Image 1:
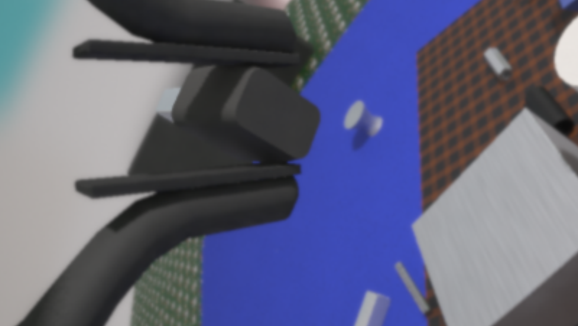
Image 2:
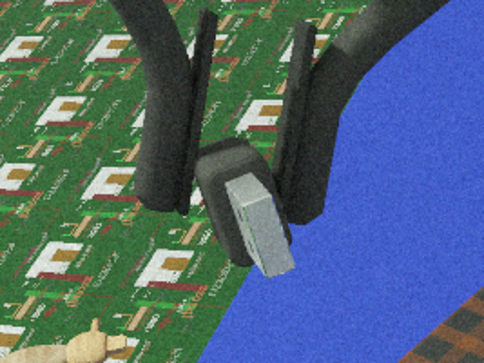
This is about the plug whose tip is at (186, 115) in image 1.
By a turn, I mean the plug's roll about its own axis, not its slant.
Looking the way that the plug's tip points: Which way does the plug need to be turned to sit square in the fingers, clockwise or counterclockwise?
Counterclockwise
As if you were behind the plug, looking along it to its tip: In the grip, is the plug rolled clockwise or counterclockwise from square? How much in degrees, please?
Clockwise, 28°
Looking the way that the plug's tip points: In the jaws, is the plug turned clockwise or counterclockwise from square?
Clockwise
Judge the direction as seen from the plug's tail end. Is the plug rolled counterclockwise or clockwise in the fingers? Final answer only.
Clockwise
